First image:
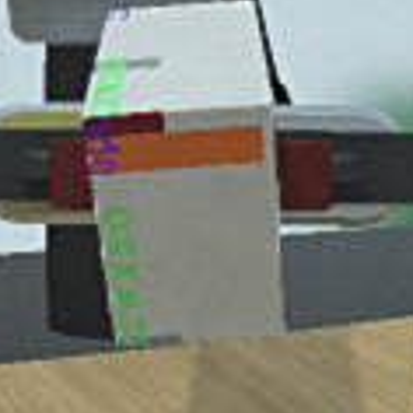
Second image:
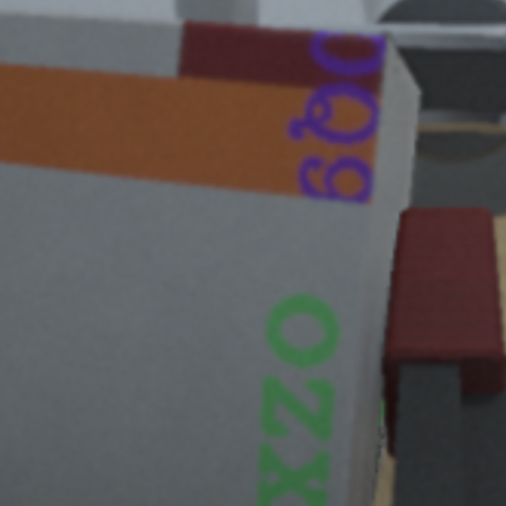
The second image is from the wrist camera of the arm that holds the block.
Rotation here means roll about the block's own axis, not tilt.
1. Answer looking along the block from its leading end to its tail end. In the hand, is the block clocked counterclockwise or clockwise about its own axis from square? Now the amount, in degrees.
counterclockwise, 6°
